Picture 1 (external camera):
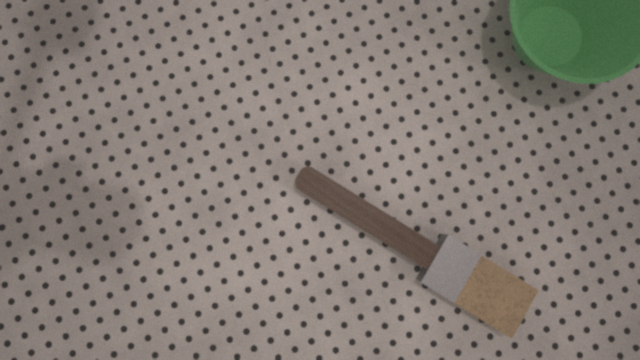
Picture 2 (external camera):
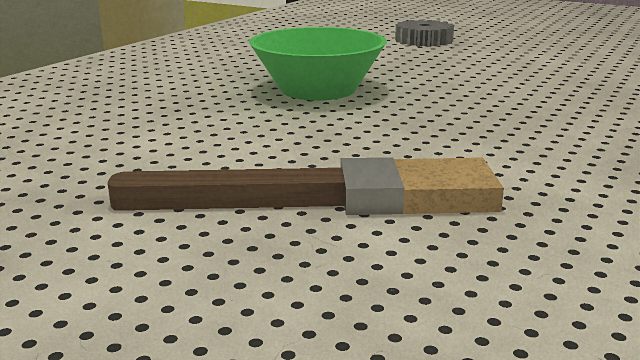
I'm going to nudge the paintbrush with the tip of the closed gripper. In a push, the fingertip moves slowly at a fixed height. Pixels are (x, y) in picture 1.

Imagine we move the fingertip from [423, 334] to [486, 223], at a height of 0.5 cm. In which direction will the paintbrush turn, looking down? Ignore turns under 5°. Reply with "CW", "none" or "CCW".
CCW
